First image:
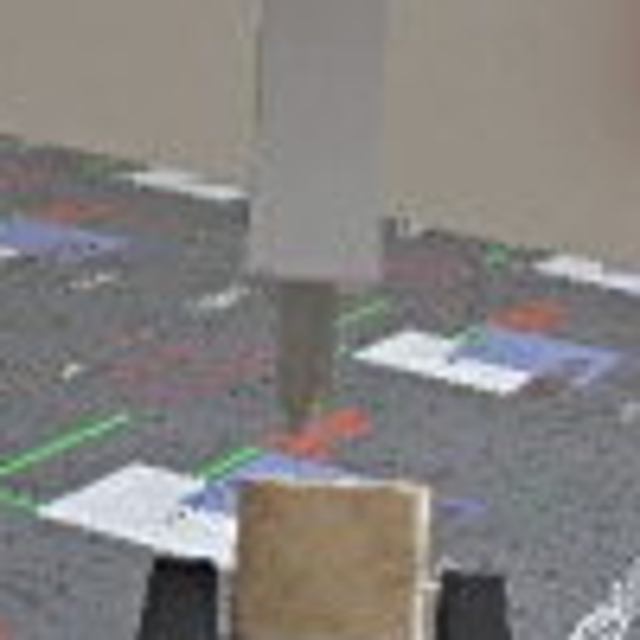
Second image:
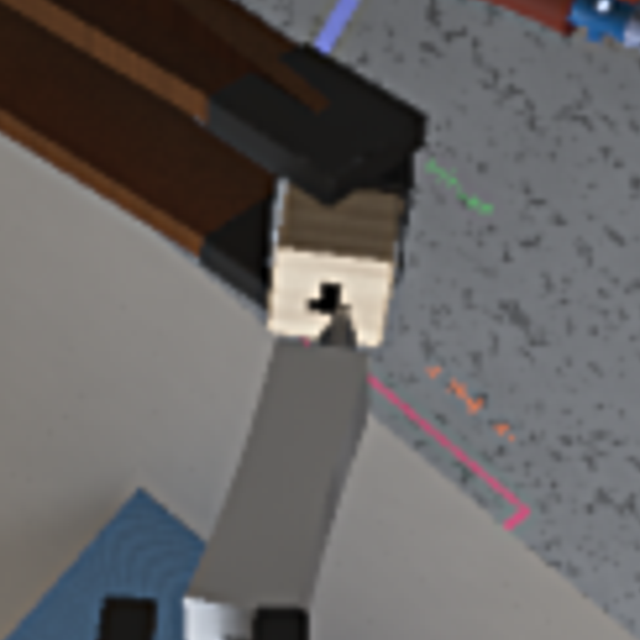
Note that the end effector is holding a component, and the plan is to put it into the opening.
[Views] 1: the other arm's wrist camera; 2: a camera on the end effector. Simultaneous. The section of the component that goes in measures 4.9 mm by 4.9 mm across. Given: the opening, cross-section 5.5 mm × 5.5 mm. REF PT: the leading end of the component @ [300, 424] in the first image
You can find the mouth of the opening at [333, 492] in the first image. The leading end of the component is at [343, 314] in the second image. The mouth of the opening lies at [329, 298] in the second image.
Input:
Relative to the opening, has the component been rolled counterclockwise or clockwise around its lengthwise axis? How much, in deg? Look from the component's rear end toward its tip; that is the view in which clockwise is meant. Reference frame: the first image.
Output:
Unclear from this view: probably between 17 degrees clockwise and 18 degrees counterclockwise. I'd look again from closer, or from another side.
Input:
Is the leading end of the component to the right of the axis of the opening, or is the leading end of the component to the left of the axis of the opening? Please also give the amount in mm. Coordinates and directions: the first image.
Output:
3.2 mm left
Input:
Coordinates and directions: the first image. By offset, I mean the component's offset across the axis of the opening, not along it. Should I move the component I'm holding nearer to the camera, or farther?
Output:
I should move it nearer.
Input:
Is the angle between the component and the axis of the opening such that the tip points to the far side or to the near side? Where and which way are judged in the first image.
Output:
far side
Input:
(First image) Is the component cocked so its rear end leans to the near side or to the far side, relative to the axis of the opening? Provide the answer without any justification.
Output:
near side
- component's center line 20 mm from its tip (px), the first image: [312, 198]
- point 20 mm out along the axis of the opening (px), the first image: [345, 268]
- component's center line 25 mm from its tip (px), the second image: [300, 451]
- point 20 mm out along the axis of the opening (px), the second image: [316, 405]
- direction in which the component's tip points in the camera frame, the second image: [0.23, -0.75, 0.62]
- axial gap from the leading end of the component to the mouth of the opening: 6.2 mm
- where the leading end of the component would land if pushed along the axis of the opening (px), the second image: [347, 282]
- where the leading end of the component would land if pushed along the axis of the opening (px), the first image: [296, 493]
